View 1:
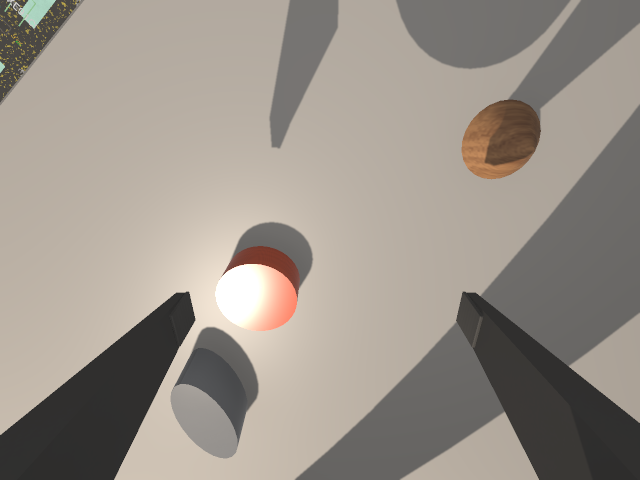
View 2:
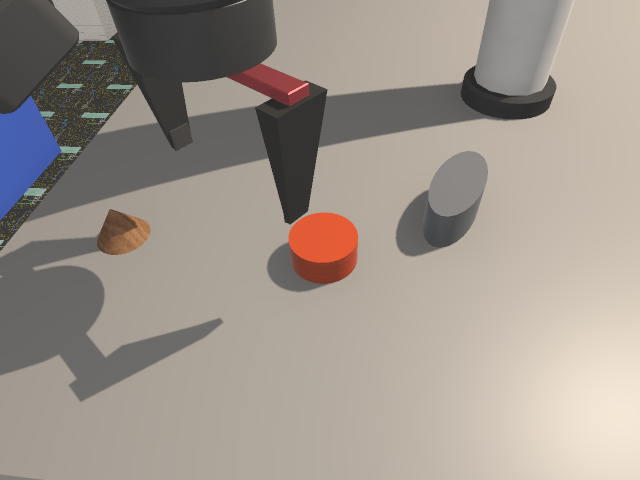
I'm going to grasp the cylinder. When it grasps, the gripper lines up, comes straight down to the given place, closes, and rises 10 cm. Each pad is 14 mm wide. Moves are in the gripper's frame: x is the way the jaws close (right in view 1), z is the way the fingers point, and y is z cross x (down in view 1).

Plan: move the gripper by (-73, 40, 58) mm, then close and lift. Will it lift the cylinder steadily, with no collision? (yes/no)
no
